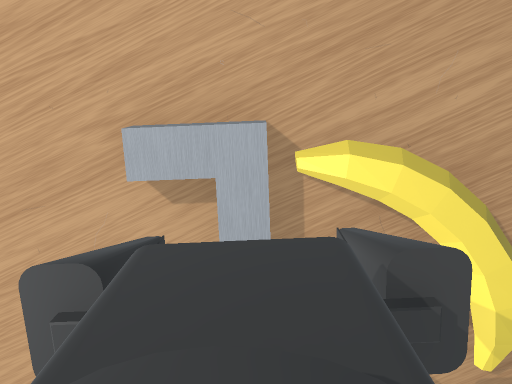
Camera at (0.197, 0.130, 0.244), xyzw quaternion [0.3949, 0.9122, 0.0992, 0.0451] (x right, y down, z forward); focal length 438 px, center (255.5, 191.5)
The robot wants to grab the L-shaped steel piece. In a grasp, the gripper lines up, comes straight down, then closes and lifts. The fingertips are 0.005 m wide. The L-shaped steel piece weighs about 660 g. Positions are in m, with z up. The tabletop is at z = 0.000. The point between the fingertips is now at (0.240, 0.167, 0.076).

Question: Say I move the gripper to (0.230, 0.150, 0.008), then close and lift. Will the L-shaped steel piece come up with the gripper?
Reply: No

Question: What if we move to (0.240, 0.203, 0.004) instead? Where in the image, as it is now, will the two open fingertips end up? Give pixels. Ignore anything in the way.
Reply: (239, 241) and (359, 236)

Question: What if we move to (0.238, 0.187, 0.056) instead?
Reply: (210, 252) and (362, 246)

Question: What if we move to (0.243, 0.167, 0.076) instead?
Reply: (159, 246) and (330, 239)

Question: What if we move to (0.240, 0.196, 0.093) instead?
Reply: (215, 306) and (399, 298)

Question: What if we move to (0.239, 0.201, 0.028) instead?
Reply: (235, 253) and (368, 247)
